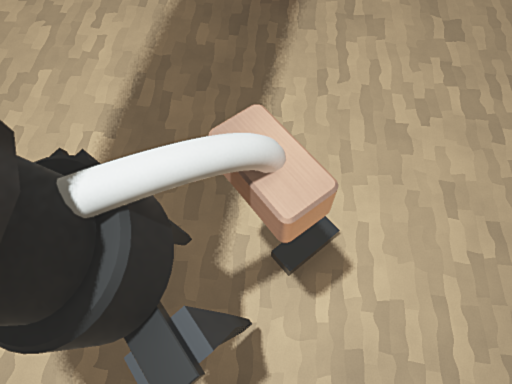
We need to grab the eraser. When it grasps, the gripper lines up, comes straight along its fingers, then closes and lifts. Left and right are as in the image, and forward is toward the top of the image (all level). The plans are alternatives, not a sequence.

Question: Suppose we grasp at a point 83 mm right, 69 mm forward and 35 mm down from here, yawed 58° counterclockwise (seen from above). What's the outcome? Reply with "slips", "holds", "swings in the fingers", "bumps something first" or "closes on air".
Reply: slips

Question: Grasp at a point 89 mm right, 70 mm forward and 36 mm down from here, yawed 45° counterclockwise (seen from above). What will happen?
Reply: It slips out as the fingers close.

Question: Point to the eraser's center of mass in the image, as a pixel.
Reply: (305, 243)
